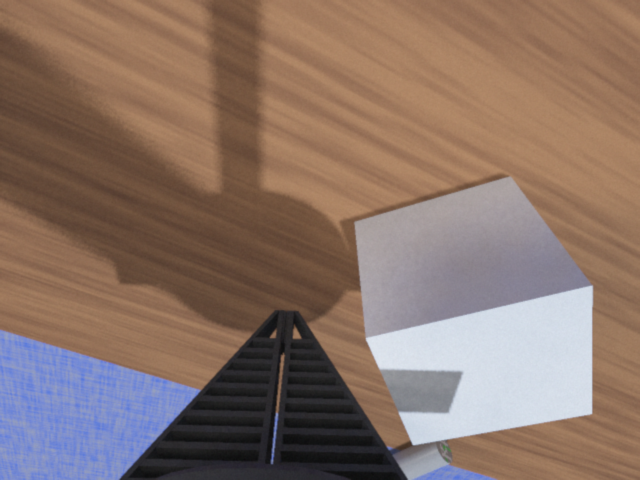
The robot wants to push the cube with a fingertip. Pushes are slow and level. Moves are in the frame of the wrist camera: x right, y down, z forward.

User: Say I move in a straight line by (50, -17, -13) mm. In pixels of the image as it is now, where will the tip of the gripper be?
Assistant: (433, 273)

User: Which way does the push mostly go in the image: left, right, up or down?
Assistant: right

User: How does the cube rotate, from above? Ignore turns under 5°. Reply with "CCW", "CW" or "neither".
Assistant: CW

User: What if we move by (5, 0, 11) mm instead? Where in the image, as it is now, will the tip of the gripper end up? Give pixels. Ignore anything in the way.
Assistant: (302, 313)

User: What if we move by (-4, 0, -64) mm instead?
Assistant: (245, 370)
